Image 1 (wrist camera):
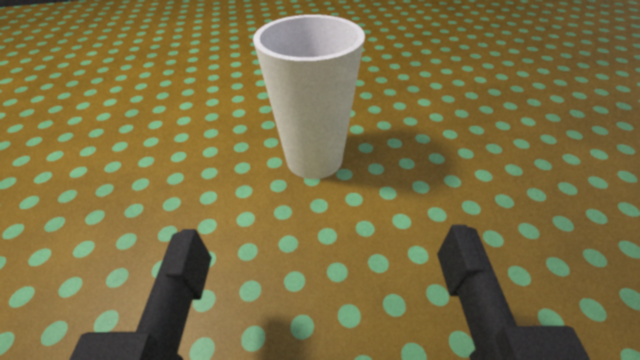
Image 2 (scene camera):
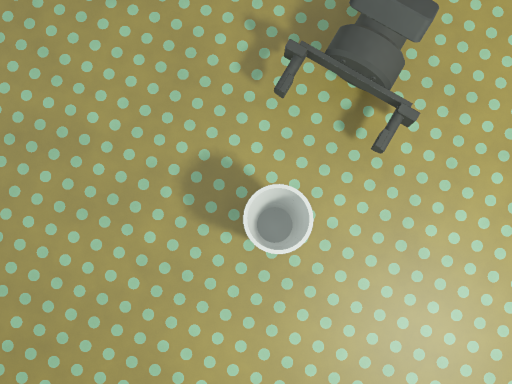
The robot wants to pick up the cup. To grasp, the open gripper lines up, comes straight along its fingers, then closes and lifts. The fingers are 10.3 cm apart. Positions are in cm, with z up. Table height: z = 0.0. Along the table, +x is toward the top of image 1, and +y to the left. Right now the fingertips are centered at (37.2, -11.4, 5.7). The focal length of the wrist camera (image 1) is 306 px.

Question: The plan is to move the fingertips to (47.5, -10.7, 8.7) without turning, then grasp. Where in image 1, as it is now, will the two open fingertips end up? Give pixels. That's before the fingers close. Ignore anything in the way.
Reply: (223, 66) and (398, 62)

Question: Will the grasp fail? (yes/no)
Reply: no
